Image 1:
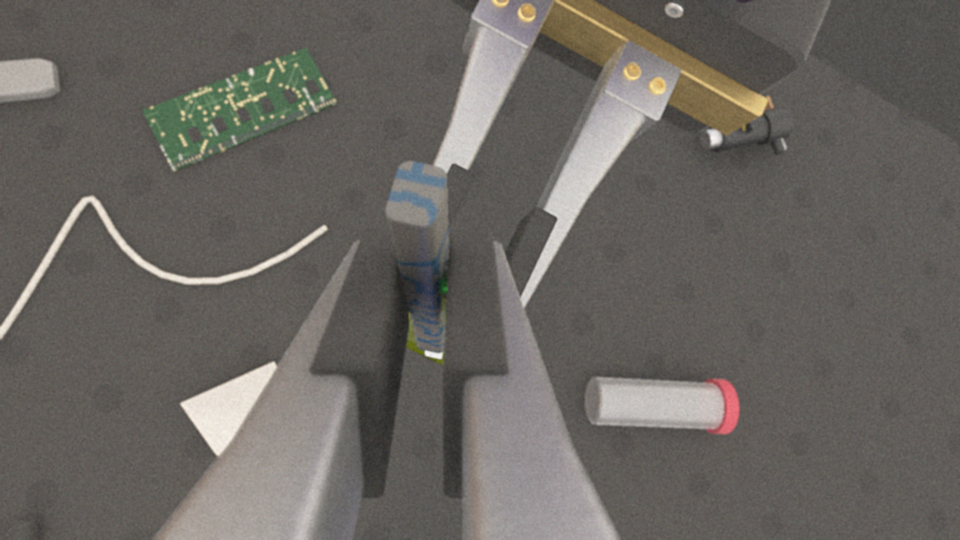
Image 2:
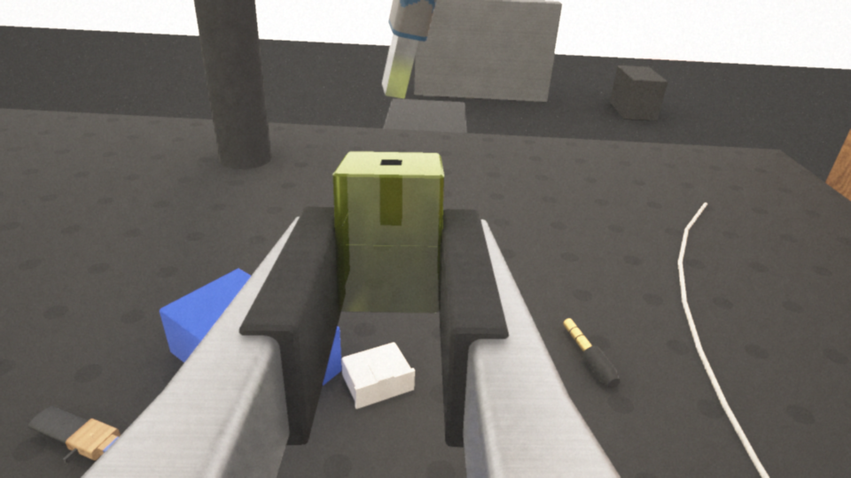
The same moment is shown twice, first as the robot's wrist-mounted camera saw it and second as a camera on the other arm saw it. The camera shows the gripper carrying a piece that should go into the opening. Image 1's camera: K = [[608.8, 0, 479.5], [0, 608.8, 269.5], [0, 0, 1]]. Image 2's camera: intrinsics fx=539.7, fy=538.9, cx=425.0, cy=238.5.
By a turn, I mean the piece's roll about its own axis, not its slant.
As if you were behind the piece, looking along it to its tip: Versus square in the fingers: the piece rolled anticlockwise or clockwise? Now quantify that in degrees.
clockwise, 13°
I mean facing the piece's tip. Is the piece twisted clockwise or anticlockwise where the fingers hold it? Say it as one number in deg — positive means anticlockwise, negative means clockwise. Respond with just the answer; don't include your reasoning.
+13
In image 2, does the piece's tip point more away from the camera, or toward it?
away
